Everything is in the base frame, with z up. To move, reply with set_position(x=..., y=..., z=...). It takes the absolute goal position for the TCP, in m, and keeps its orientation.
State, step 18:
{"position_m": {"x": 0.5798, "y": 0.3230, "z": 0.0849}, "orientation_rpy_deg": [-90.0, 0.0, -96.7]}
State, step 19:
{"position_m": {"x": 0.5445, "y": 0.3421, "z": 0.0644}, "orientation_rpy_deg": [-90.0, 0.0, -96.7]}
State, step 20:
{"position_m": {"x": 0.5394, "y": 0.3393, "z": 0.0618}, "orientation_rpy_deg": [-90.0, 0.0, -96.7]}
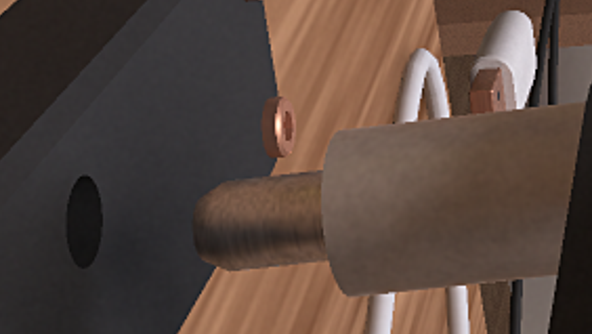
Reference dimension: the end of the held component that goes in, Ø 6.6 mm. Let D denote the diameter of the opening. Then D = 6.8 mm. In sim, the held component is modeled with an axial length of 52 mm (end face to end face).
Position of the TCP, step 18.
{"x": 0.5798, "y": 0.3230, "z": 0.0849}

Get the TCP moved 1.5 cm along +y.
set_position(x=0.5394, y=0.3543, z=0.0618)

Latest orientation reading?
[-90.0, 0.0, -96.7]

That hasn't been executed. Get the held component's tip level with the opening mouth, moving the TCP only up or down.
set_position(x=0.5394, y=0.3393, z=0.0528)
